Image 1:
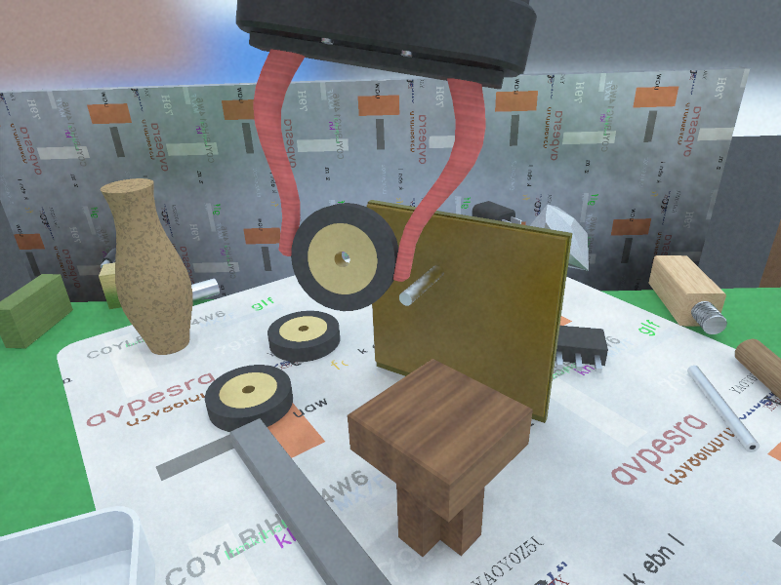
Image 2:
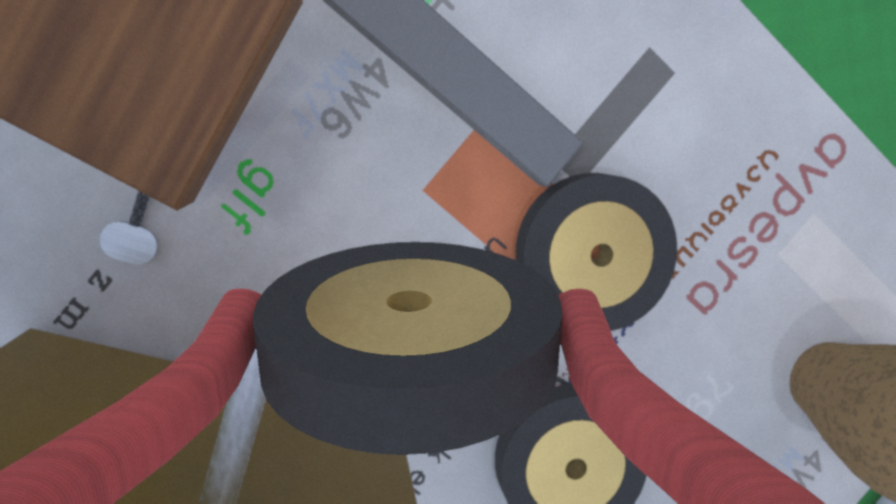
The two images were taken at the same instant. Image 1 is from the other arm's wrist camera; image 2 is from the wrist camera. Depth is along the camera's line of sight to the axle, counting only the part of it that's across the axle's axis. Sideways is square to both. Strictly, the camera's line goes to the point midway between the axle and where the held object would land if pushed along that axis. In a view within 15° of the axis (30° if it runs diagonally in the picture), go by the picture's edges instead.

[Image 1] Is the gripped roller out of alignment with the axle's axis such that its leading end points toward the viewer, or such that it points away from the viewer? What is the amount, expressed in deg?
away, 24°
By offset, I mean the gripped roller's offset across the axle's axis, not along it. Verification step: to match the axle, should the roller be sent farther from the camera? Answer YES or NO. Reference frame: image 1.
NO
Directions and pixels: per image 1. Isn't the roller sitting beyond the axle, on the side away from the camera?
Yes
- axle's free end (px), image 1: (405, 299)
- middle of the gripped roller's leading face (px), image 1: (349, 254)
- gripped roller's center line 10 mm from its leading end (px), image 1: (343, 258)
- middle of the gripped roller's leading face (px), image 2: (410, 361)
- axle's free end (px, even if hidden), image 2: (262, 341)
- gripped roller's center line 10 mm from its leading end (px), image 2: (409, 311)
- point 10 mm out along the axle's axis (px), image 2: (275, 295)
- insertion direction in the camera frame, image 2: [-0.29, 0.95, 0.12]
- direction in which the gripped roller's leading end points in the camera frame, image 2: [0.00, 0.91, 0.40]
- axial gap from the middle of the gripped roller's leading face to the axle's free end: 10 mm
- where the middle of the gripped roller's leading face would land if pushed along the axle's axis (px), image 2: (393, 415)
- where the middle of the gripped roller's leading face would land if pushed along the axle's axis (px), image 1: (360, 247)
